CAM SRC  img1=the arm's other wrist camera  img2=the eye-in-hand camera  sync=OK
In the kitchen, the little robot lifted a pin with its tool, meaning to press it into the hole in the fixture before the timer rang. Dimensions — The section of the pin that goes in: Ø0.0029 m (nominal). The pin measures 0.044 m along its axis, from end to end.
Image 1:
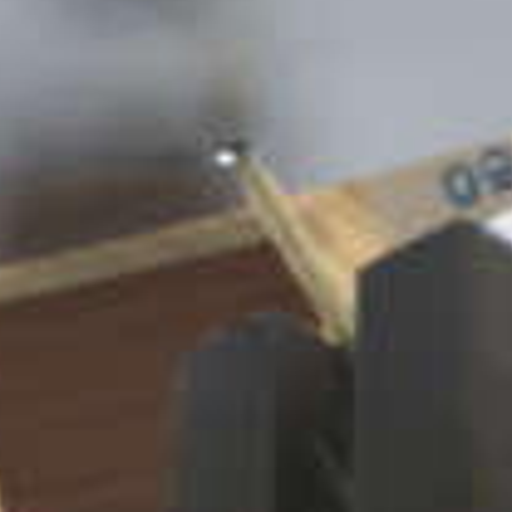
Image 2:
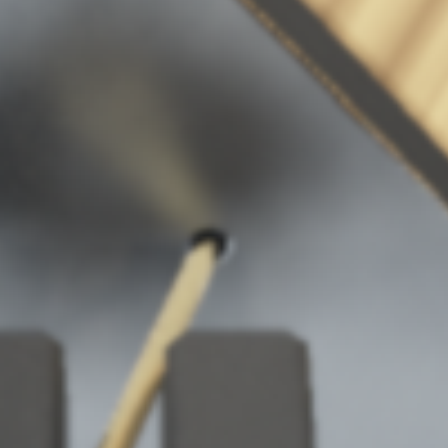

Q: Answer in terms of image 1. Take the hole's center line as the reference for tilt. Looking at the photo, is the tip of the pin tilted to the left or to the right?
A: To the left.
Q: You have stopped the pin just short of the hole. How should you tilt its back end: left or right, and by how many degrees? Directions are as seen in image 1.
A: Left, 12°
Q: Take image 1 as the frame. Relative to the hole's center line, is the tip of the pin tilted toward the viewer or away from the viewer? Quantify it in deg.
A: Away, 12°
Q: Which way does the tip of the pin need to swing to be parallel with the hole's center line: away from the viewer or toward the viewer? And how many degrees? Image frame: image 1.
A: Toward, 12°
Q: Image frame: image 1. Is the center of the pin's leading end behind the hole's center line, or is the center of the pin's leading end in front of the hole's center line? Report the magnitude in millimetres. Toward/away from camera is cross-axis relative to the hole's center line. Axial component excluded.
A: Behind, 0.5 mm
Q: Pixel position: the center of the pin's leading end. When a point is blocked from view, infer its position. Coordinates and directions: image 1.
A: (239, 154)
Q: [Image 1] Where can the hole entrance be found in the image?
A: (234, 151)
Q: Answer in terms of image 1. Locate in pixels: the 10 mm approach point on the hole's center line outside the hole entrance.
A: (264, 250)
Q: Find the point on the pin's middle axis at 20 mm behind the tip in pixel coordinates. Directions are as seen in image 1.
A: (344, 322)
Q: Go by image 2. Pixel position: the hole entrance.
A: (209, 247)
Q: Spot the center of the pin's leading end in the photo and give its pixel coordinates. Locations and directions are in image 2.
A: (209, 242)
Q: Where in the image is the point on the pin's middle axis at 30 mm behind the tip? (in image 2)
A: (123, 432)
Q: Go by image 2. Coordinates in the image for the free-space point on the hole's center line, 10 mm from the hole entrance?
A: (215, 303)
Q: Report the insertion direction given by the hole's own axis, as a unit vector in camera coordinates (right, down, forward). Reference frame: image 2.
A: [-0.01, -0.56, 0.83]
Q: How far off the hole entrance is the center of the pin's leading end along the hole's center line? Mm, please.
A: 0.2 mm
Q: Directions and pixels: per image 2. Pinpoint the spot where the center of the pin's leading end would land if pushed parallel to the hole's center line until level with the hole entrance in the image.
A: (209, 241)
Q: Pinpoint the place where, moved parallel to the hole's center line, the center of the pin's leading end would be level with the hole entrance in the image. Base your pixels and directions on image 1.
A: (239, 152)
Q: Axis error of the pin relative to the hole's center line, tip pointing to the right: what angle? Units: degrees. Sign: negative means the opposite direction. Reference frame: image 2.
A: 18
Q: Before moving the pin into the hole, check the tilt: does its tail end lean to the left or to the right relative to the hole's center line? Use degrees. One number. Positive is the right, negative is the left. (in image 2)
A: -18
